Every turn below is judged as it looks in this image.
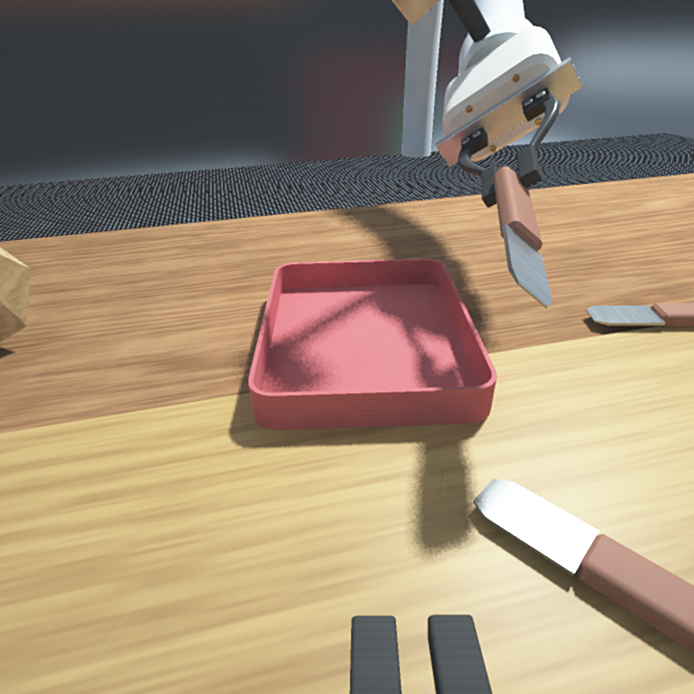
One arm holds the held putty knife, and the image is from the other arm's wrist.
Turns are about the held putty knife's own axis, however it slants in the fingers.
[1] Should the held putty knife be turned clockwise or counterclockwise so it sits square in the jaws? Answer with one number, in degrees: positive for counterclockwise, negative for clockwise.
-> -16
